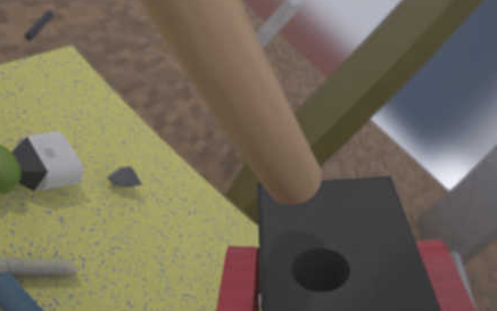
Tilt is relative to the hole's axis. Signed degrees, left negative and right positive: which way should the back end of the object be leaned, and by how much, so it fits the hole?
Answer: +15°
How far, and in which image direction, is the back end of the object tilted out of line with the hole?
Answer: 15° to the left
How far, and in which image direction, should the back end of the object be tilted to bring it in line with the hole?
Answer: 15° to the right
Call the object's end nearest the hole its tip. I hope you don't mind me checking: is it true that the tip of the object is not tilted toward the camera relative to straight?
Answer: Yes
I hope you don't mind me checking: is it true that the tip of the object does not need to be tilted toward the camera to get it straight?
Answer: No
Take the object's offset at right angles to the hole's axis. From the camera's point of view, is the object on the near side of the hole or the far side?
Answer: The far side.
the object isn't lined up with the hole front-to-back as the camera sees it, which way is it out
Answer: back, away from the camera
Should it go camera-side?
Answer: Yes.
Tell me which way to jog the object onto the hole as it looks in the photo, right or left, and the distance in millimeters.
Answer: Right, 4.2 millimeters
